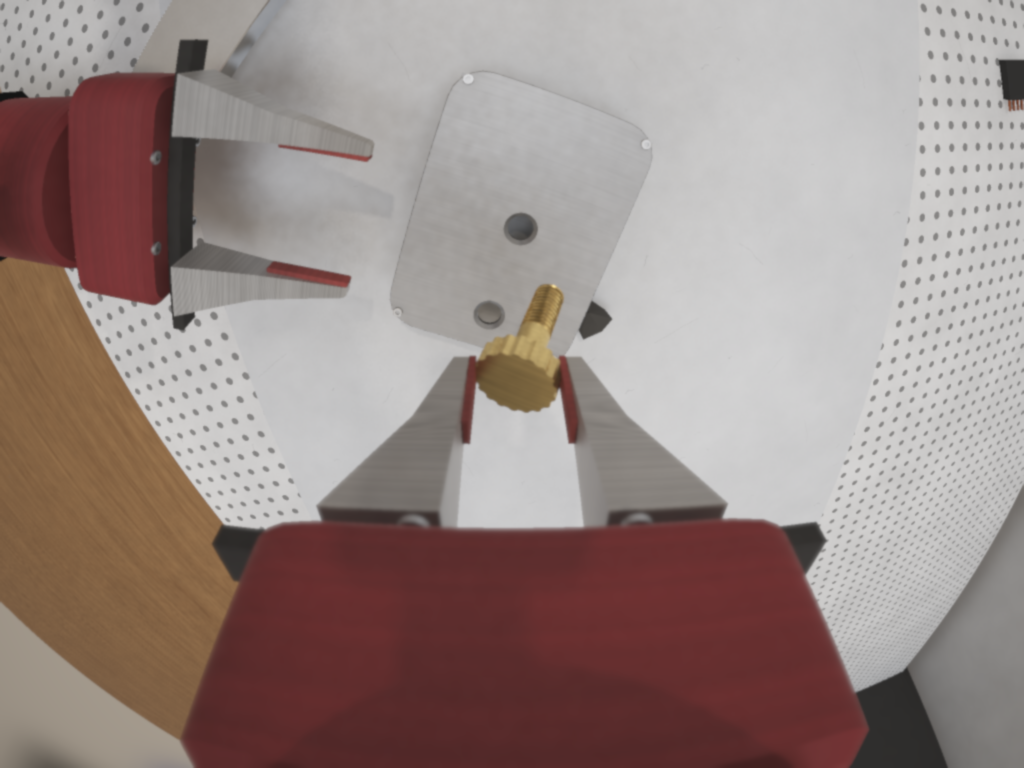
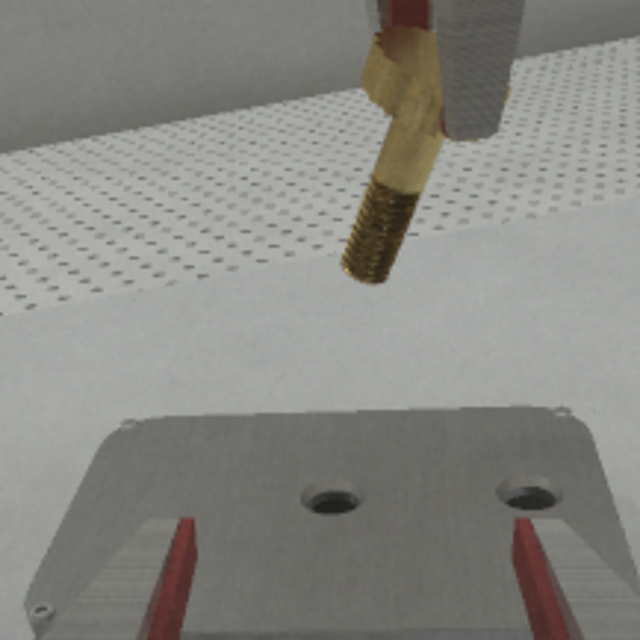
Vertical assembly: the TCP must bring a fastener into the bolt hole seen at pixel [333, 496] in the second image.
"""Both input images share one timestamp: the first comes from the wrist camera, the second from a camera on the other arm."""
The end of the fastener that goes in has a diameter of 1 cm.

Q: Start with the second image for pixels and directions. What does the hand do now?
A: Tilt the fastener's tail end 21° left and 13° away from the camera, pivoting on its tip. Shift the fastener 8.5 mm left and 11.3 mm toward the camera. Then slide it straight in.
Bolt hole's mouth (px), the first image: x=520, y=229
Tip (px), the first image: x=549, y=295
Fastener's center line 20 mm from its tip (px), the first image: x=533, y=335
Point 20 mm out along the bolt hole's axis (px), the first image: x=522, y=242
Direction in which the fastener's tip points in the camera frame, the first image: [0.30, -0.72, 0.63]
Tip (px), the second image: x=363, y=270
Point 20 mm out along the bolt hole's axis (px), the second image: x=327, y=409
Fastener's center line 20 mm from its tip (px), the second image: x=400, y=174
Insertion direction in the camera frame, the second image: [0.06, 0.81, 0.58]
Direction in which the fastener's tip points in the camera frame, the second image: [-0.31, 0.64, 0.71]
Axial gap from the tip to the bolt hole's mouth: 42.9 mm
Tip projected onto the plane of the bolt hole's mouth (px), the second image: x=371, y=467
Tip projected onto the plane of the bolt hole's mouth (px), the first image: x=541, y=255
